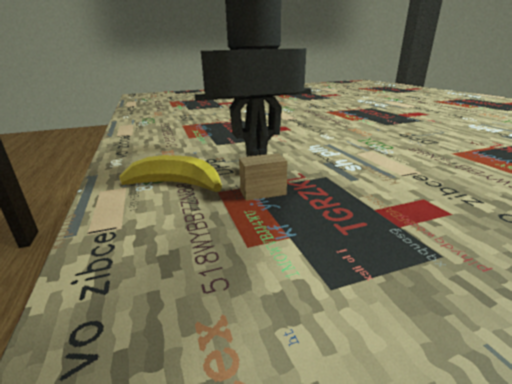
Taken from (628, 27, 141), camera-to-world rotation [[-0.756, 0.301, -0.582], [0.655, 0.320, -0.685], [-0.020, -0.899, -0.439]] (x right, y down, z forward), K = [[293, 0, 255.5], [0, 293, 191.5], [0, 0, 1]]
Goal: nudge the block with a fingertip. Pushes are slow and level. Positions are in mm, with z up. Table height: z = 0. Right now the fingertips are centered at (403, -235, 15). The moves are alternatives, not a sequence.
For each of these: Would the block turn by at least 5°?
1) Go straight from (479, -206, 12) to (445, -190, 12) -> No
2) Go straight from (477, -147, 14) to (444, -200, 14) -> Yes
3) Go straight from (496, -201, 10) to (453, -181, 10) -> Yes
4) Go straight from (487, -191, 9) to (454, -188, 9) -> No
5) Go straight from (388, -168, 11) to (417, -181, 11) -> No
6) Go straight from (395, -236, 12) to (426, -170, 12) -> Yes
